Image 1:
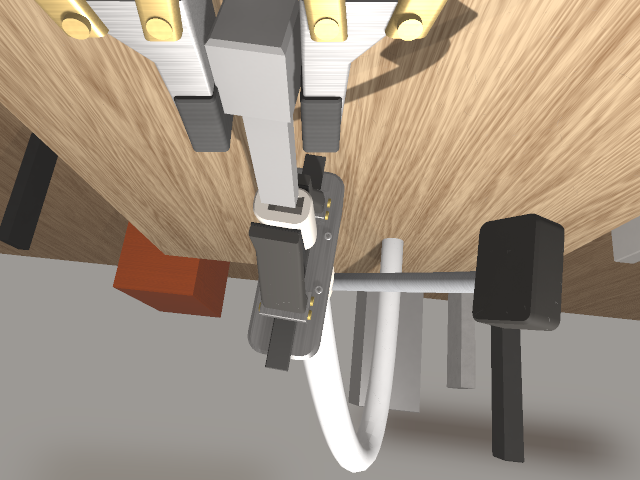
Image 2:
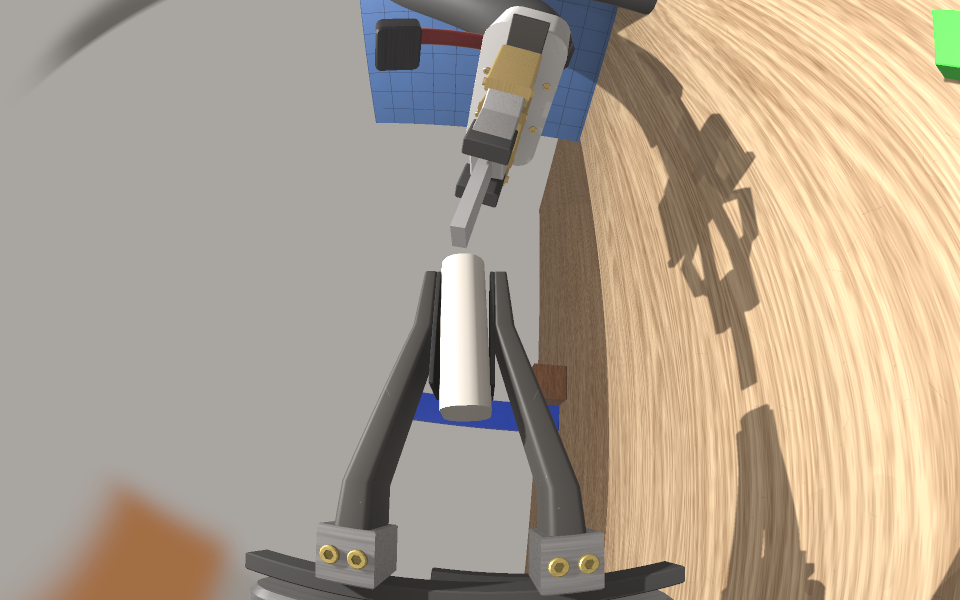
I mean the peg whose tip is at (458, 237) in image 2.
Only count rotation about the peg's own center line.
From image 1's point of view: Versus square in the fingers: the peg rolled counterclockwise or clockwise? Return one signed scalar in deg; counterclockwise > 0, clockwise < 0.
-10

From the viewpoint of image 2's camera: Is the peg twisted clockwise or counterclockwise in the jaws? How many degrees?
counterclockwise, 10°

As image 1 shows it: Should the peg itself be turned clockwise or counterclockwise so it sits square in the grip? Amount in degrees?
counterclockwise, 10°

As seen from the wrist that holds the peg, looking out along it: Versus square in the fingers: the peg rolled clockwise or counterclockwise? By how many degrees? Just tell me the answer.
clockwise, 10°

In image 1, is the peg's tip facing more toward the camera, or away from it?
away
